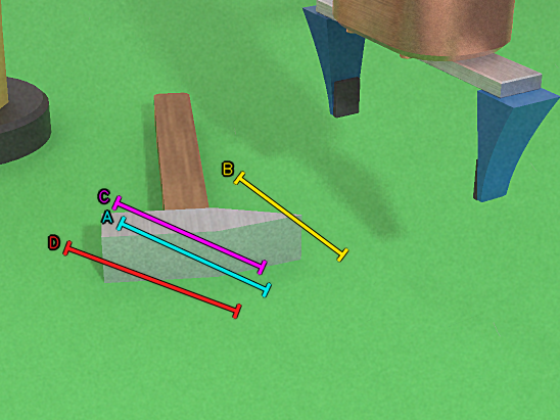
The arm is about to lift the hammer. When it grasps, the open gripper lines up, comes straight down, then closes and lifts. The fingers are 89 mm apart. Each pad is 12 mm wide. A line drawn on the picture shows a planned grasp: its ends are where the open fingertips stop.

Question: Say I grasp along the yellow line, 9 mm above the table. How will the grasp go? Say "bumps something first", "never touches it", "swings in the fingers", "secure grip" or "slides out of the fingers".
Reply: never touches it
